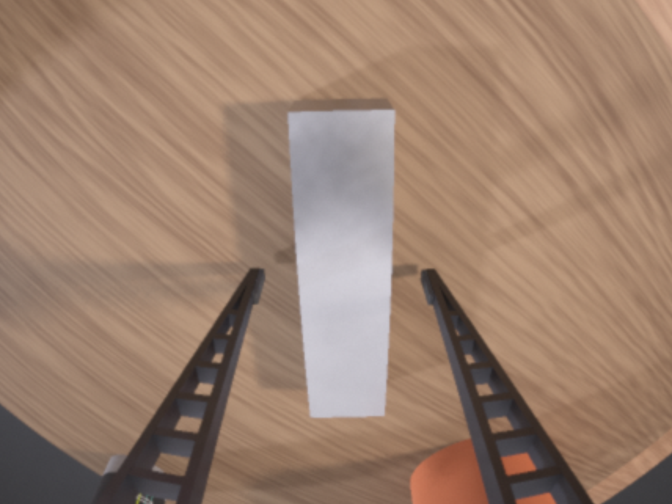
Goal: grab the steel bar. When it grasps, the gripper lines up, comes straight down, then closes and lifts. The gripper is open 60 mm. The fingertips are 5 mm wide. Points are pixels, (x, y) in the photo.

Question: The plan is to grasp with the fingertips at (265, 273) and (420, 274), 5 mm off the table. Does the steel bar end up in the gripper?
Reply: Yes.
